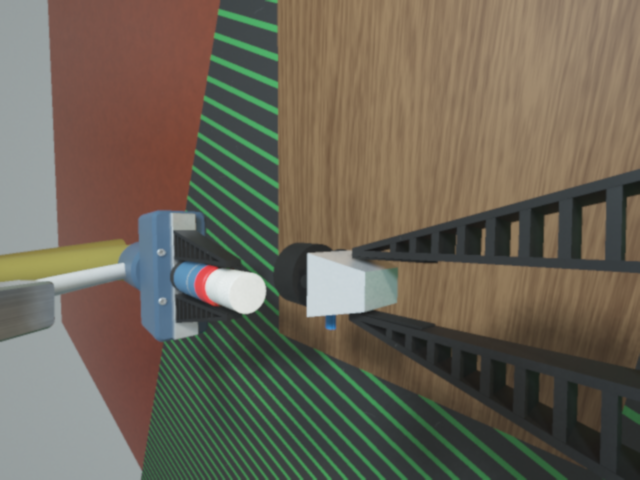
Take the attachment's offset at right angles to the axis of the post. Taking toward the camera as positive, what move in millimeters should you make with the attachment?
13.2 mm
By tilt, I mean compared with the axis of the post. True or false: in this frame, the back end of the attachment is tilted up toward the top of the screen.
False
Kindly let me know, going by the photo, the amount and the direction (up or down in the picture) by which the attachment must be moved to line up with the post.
Down, 14.4 mm
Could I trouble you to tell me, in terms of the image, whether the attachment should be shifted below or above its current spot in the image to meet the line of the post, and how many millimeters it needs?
Below, 14.4 mm
